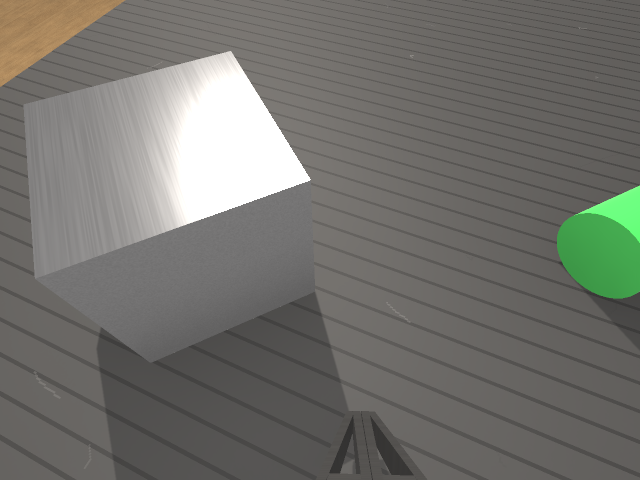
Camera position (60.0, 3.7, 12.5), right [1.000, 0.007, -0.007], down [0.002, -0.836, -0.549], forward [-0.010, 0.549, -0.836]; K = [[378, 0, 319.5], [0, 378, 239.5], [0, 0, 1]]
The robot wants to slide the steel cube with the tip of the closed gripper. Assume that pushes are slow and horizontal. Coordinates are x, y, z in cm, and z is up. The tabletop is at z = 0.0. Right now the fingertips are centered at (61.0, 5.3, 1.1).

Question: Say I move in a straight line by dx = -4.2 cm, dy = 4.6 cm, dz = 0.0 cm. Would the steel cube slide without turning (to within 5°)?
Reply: Yes.
